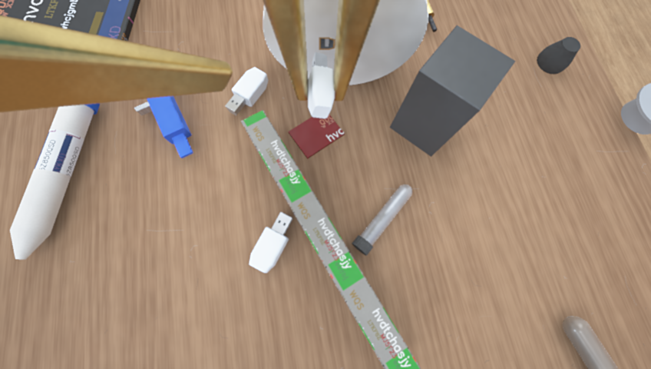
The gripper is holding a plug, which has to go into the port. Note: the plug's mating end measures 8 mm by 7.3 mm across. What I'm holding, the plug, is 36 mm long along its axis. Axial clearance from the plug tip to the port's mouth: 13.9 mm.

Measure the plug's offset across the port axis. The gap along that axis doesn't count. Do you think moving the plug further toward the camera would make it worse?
Yes
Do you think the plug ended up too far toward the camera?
Yes
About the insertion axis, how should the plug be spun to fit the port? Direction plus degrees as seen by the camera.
CCW 14°
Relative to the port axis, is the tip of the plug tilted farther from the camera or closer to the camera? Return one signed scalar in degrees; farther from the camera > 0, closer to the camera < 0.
3
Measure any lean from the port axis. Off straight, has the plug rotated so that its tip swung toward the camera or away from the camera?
Away from the camera
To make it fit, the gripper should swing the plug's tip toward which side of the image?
Right
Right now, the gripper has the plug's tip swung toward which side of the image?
Left
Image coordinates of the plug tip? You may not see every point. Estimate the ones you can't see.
[319, 58]
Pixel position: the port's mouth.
[327, 43]
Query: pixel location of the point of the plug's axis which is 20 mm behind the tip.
[320, 87]
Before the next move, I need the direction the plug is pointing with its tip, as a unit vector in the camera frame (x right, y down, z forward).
[-0.03, -0.95, 0.32]
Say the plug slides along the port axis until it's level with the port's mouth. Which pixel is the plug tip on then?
[319, 38]
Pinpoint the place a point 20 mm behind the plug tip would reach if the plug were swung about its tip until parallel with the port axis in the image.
[319, 88]
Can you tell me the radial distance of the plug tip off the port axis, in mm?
6
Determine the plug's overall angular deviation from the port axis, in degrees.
4
